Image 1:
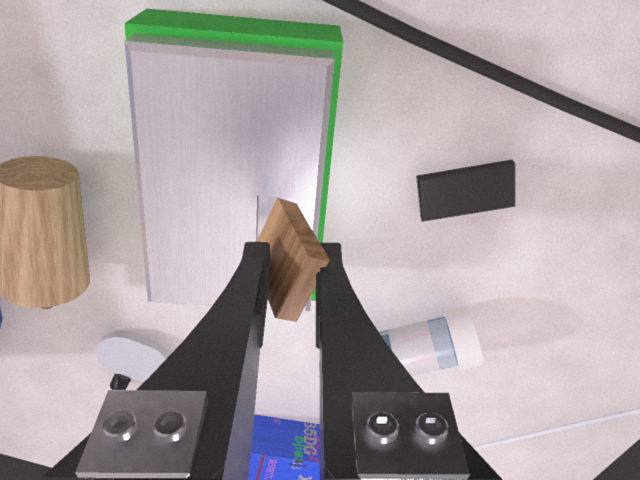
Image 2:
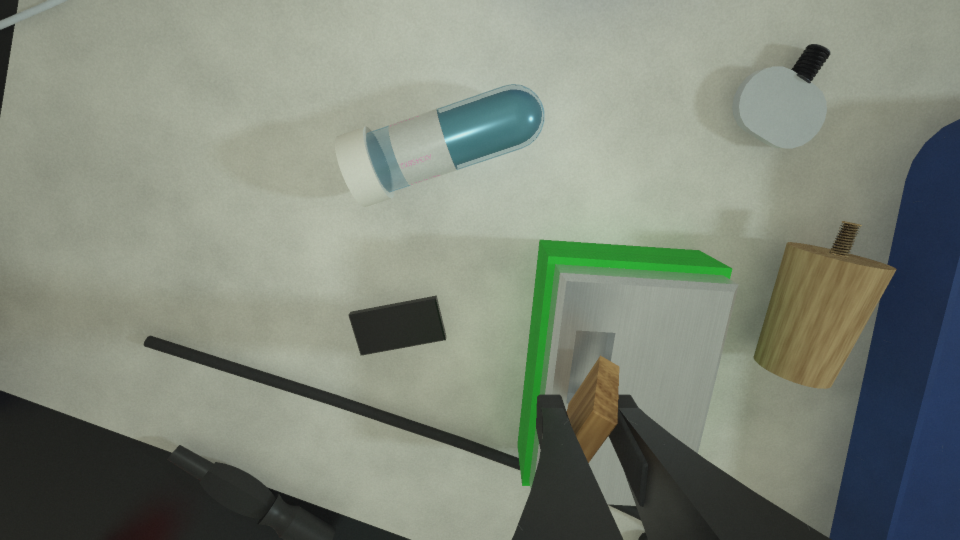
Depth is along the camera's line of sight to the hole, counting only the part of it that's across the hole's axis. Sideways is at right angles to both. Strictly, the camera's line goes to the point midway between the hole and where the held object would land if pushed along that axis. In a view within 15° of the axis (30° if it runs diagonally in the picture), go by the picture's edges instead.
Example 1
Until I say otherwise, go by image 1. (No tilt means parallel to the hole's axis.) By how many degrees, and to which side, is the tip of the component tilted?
17° to the left
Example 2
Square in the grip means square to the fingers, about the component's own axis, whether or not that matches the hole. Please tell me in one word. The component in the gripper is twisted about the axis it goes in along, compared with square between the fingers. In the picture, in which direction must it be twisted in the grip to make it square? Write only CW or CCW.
CCW
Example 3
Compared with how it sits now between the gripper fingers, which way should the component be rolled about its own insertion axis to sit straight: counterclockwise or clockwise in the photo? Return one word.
counterclockwise
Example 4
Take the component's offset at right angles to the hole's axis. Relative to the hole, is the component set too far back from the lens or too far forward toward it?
Too far forward toward the lens, 4.0 mm.
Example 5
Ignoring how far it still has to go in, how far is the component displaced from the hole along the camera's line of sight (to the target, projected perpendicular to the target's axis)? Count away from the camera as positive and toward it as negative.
-4.0 mm
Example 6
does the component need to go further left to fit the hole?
no
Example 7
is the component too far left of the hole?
yes
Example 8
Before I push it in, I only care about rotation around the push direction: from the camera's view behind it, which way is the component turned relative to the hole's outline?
Clockwise
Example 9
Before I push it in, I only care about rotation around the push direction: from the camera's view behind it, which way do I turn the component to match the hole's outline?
Counterclockwise
